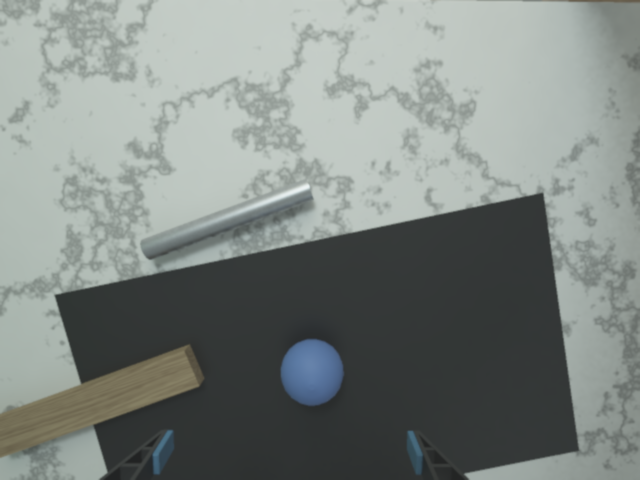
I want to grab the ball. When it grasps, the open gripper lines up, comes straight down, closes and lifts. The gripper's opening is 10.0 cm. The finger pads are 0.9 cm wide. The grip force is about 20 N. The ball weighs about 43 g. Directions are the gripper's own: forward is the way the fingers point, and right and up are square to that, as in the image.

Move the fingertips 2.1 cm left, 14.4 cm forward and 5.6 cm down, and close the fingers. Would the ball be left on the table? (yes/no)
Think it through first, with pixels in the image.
Open fingertips: [216, 389] and [337, 389]
Their height above the table: 2.7 cm
Way in: a finger hits the ball at [338, 389].
Answer: yes

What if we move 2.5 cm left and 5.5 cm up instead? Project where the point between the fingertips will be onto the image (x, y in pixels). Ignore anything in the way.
[229, 314]

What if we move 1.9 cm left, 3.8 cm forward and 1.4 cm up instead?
[260, 368]
